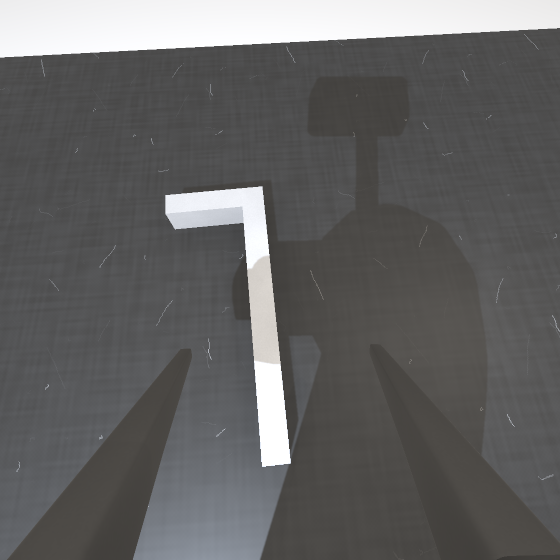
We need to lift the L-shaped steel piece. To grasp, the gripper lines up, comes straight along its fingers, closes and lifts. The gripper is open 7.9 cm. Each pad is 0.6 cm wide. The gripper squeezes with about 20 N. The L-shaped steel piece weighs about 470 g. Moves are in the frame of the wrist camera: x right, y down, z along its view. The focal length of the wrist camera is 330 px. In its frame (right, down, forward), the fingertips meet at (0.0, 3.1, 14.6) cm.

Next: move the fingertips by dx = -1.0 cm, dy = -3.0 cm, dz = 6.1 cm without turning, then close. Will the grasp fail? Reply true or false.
false

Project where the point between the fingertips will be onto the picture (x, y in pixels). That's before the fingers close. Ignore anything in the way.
(264, 282)
